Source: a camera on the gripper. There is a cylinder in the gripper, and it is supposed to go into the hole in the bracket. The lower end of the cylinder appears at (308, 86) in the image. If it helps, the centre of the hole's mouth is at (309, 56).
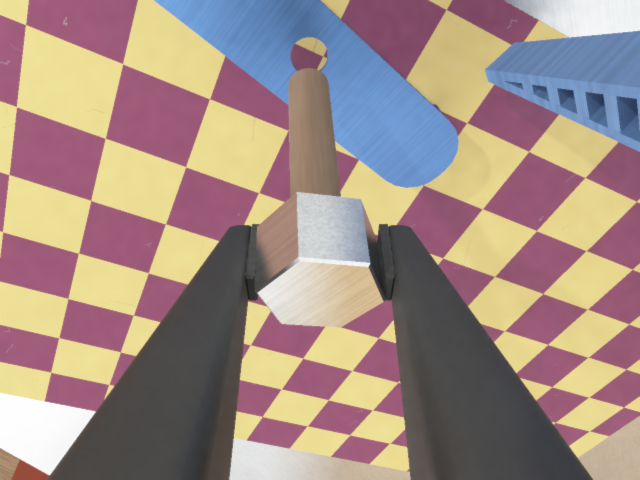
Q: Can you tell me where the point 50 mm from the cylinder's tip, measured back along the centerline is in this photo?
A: (317, 218)

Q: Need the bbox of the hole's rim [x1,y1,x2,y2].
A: [290, 37, 328, 75]

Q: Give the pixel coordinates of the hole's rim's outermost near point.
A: (307, 37)

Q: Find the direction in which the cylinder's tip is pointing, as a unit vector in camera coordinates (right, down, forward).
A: [-0.05, -0.77, 0.64]

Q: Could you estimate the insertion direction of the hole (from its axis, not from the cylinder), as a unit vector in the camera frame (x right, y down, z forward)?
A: [-0.05, -0.62, 0.78]

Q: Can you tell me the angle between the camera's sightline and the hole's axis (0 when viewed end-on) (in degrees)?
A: 19°

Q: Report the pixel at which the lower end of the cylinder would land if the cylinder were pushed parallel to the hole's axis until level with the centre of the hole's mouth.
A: (306, 62)

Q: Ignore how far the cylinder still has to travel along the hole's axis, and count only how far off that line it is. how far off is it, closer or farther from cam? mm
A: farther, 1.7 mm

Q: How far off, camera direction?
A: 1.7 mm too far from the camera.

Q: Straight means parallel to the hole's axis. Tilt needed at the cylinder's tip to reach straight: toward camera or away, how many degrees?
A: Away, 11°
